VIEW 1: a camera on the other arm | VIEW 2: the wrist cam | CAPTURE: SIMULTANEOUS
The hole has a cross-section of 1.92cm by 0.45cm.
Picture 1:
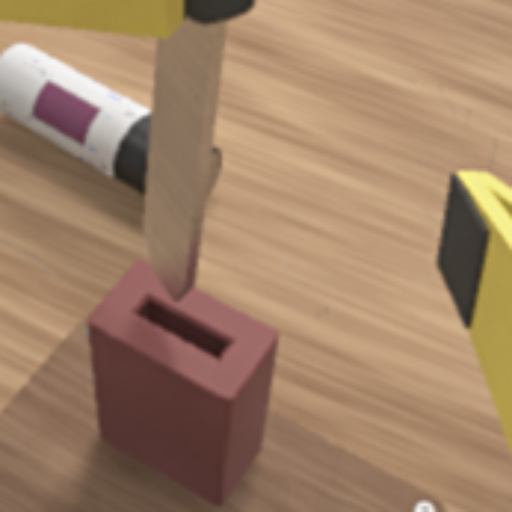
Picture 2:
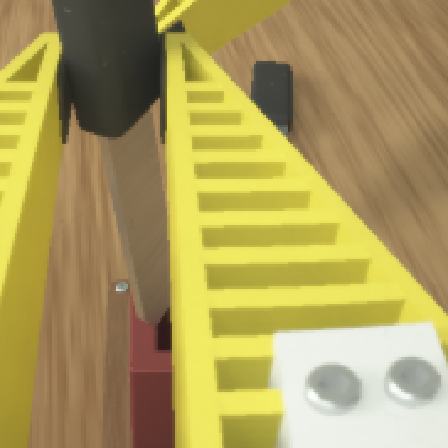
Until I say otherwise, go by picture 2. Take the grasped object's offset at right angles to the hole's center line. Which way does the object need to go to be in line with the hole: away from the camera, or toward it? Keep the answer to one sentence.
It needs to go away from the camera.

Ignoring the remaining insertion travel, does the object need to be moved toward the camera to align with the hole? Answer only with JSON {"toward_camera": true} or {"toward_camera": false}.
{"toward_camera": false}

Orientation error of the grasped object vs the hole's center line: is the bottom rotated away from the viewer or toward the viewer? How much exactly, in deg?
1° away

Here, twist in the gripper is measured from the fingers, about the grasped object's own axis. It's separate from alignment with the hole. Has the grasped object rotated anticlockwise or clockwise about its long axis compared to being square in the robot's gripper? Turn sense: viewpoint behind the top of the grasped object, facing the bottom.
Clockwise

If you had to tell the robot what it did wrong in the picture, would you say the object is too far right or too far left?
I'd say it's too far left.

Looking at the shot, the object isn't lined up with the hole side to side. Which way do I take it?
Right

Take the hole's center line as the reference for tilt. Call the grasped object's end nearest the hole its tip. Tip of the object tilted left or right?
Right

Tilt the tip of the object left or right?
Left

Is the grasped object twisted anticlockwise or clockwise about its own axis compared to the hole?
Clockwise
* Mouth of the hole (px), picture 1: (182, 326)
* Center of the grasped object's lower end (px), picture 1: (165, 285)
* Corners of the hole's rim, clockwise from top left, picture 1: (148, 296), (231, 341), (218, 357), (135, 312)
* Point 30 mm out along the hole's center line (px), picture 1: (184, 227)
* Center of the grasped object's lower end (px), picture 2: (161, 315)
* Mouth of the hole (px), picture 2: (165, 322)
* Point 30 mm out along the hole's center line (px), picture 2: (167, 244)
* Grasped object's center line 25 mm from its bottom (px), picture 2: (148, 248)
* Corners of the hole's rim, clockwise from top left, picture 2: (156, 296), (172, 296), (174, 349), (157, 349)
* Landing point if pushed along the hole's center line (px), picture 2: (160, 335)
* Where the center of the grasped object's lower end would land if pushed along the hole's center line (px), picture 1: (165, 311)
